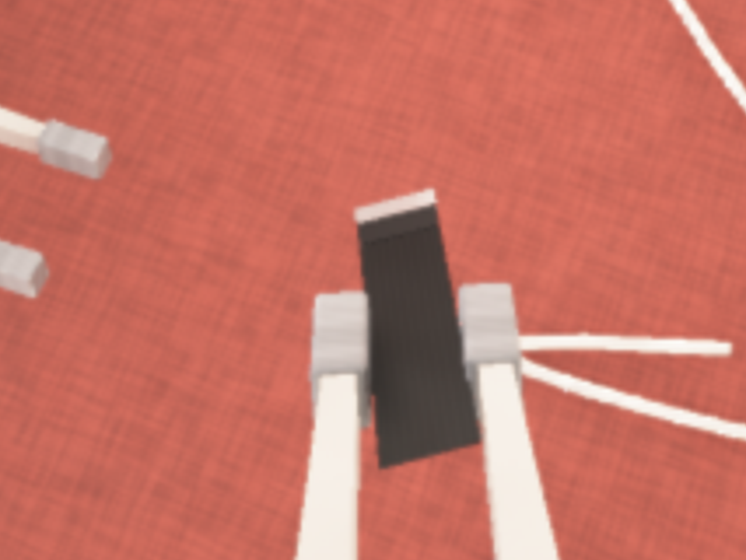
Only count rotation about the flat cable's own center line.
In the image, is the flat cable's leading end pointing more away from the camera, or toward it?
Away
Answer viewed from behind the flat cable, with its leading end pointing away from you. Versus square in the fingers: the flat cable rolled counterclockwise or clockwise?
Counterclockwise
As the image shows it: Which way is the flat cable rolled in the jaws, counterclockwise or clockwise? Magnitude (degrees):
Counterclockwise, 11.0°
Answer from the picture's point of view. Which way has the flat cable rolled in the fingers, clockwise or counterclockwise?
Counterclockwise
